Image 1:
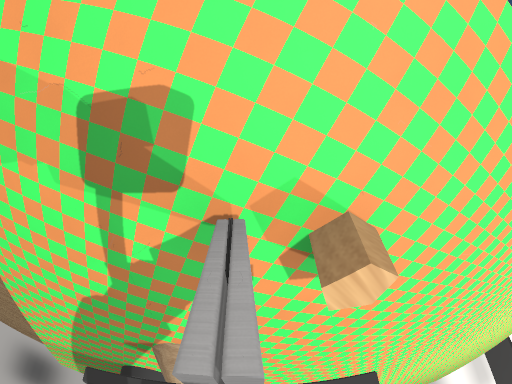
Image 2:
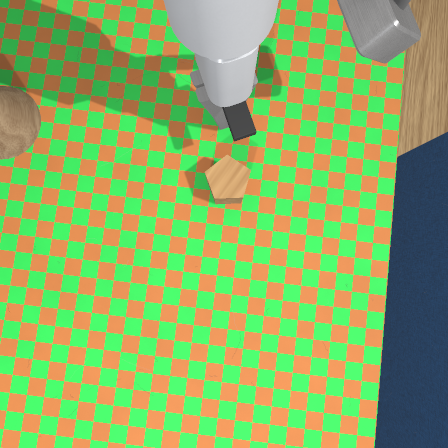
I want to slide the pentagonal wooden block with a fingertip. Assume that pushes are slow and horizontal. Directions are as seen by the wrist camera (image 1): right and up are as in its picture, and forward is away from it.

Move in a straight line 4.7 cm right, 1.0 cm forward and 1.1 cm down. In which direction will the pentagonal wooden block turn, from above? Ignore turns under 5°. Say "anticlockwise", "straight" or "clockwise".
straight

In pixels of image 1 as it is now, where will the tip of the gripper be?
[323, 246]

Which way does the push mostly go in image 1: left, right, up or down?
right

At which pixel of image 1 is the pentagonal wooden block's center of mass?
[349, 263]

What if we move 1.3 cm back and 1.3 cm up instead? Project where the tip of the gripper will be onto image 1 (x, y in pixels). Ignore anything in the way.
[228, 203]

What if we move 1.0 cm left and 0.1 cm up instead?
[211, 225]
